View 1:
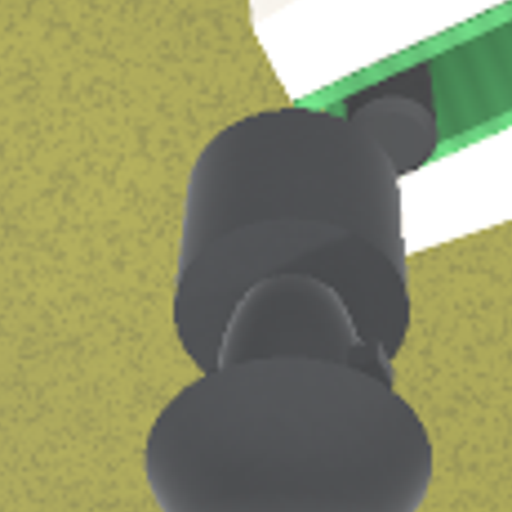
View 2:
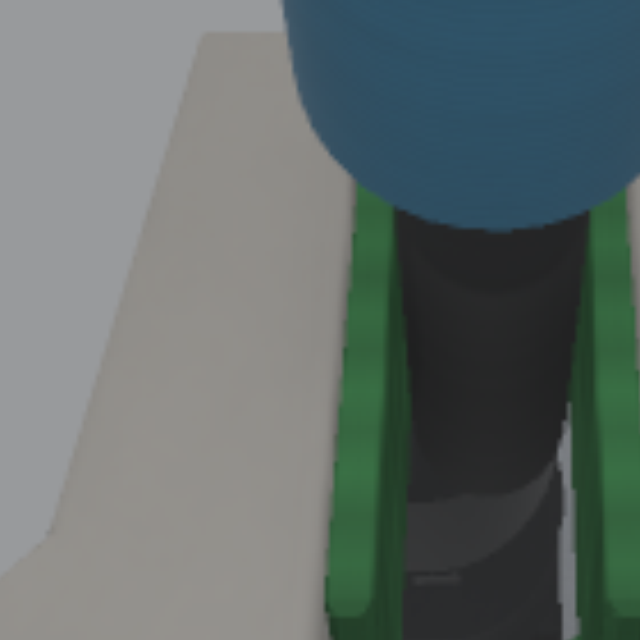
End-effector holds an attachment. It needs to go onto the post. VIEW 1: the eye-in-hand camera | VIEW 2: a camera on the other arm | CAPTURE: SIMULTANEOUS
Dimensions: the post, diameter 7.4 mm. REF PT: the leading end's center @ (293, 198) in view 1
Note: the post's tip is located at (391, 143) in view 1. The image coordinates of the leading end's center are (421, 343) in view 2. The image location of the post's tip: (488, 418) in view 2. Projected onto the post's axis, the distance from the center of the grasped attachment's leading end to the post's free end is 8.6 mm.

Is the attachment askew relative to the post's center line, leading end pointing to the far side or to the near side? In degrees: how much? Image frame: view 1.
Near side, 1.1 degrees

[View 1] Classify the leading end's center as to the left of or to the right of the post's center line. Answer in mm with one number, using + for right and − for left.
-7.6

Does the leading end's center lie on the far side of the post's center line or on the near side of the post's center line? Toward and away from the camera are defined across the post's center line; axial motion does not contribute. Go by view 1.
Near side

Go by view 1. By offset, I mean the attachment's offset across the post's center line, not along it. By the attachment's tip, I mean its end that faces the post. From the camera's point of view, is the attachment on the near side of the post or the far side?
The near side.
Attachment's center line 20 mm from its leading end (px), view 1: (290, 380)
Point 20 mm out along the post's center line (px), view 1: (403, 300)
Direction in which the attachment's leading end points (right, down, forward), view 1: [0.01, -0.63, 0.78]
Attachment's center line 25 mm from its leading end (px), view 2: (437, 484)
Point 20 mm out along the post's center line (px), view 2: (487, 539)
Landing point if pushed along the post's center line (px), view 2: (417, 279)
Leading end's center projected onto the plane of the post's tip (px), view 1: (295, 137)

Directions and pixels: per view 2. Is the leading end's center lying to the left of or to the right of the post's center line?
Left

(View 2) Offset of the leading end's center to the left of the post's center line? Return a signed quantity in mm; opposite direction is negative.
3.4

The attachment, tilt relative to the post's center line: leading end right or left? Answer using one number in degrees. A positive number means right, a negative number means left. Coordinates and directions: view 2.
-1.0

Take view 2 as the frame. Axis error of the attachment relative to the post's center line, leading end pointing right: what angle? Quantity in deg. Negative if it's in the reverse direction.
-1.0
